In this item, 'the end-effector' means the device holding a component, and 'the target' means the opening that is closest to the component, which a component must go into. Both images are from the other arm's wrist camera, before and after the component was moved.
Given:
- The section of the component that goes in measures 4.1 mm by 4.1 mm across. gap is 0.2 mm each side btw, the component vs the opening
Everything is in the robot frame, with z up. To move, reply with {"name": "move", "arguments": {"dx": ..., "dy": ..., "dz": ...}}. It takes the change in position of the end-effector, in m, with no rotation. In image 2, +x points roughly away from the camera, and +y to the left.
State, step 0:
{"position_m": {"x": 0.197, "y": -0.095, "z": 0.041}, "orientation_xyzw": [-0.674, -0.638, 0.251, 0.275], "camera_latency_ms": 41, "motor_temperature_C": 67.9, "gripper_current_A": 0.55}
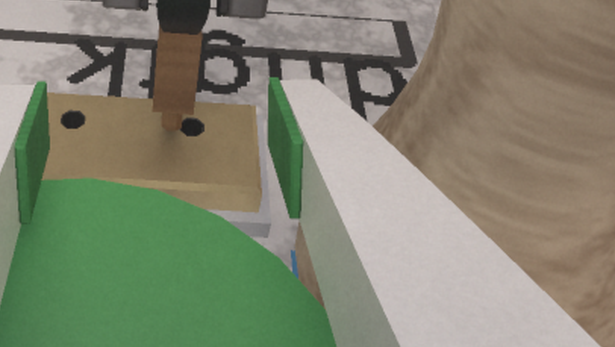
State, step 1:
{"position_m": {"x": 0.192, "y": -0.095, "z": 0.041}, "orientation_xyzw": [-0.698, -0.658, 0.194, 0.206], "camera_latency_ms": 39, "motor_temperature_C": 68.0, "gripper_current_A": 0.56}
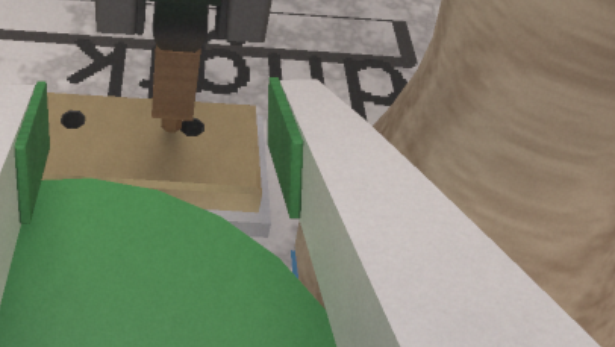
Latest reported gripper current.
0.56 A

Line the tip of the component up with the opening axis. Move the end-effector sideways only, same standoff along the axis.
{"name": "move", "arguments": {"dx": 0.001, "dy": -0.004, "dz": 0.000}}

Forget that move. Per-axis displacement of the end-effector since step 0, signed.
{"x": -0.005, "y": 0.000, "z": 0.000}
